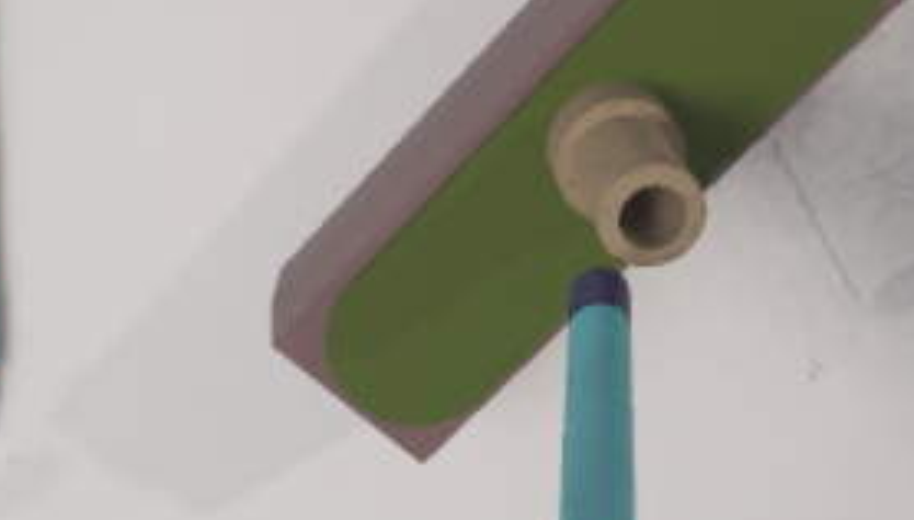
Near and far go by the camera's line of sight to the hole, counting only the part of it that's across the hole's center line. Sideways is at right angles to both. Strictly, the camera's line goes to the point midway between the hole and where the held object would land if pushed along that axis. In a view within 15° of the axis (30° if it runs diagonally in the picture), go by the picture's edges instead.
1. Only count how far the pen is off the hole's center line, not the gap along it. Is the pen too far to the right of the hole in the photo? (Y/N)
N

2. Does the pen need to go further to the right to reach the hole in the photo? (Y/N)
Y

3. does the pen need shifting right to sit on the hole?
yes

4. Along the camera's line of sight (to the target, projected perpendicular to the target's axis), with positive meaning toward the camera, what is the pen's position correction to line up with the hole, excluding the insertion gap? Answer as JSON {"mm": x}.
{"mm": 4.5}

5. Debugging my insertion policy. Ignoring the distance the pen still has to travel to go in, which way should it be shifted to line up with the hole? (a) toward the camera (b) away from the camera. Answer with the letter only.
a

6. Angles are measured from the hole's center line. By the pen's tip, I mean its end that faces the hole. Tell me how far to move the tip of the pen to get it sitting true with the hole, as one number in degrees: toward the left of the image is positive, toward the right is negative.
10°

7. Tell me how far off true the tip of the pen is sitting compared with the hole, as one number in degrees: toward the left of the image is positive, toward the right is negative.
-10°
